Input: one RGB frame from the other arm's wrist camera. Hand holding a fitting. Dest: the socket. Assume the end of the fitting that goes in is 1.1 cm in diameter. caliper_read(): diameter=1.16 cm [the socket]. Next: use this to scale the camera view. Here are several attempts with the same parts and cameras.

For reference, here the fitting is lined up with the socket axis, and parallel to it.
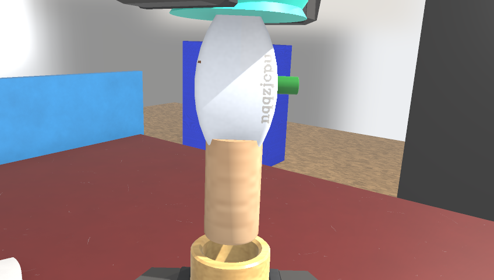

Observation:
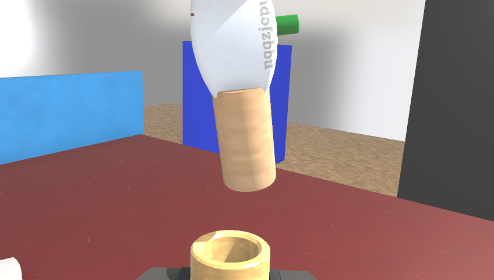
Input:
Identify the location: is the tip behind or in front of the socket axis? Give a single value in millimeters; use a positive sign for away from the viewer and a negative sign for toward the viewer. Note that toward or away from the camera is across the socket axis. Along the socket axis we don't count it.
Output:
4.3

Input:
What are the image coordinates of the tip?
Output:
(249, 179)

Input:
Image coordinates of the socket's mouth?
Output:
(230, 246)

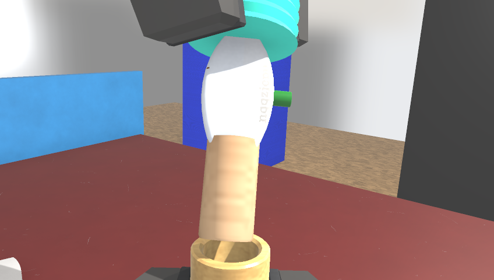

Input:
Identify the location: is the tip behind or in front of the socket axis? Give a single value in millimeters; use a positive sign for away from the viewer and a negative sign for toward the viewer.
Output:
-1.2

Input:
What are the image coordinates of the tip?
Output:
(225, 239)

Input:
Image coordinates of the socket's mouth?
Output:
(230, 246)

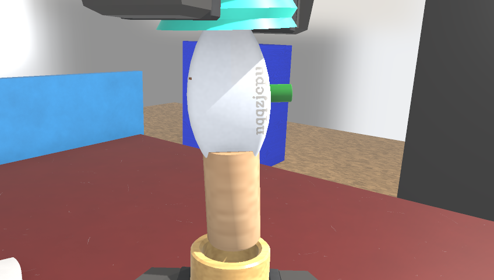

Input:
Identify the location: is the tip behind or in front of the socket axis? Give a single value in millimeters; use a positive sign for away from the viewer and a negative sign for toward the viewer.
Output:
1.9

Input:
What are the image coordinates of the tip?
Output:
(234, 237)

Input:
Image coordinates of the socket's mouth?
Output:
(230, 246)

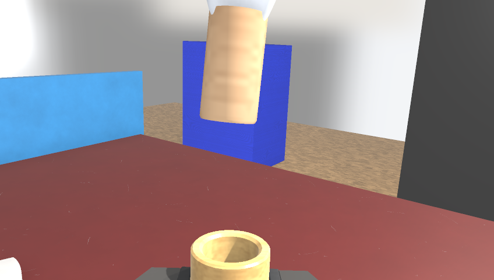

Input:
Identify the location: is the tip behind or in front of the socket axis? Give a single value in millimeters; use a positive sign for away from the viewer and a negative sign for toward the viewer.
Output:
0.8

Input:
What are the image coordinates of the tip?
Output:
(227, 120)

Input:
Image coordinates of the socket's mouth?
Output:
(230, 246)

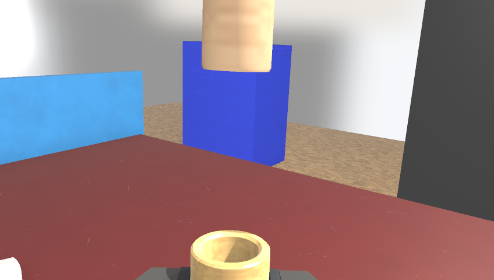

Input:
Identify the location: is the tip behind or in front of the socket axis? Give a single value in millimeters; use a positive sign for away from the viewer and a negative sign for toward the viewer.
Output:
-10.7

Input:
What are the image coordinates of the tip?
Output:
(236, 69)

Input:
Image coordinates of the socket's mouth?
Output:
(230, 246)

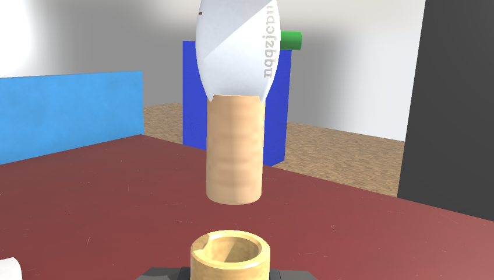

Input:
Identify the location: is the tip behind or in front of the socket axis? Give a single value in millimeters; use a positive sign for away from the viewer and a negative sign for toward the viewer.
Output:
0.2

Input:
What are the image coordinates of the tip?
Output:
(233, 195)

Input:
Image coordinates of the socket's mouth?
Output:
(230, 246)
